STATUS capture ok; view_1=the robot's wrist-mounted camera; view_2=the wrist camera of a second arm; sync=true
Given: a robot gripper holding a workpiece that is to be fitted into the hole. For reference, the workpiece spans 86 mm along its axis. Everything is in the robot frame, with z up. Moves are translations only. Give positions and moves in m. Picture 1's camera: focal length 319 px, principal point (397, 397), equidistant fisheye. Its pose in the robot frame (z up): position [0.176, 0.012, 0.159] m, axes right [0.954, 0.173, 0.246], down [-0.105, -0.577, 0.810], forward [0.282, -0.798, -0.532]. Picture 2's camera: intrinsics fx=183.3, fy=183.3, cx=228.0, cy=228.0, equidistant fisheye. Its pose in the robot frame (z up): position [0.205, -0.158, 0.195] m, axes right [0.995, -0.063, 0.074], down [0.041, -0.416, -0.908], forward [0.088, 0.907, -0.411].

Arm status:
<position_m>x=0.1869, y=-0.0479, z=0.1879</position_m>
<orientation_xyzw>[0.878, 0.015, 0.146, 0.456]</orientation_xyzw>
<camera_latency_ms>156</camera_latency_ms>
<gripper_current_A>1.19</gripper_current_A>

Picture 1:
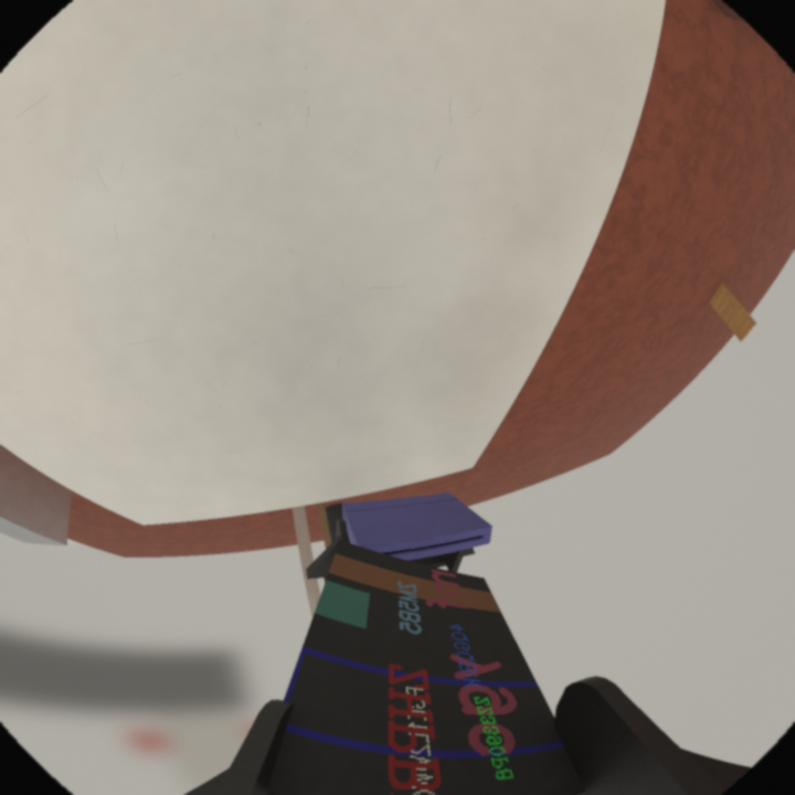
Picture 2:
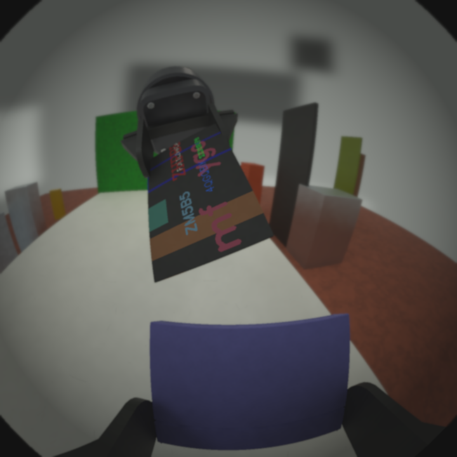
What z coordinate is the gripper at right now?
0.1879 m
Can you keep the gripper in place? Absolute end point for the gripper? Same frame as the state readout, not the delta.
x=0.1869, y=-0.0479, z=0.1879
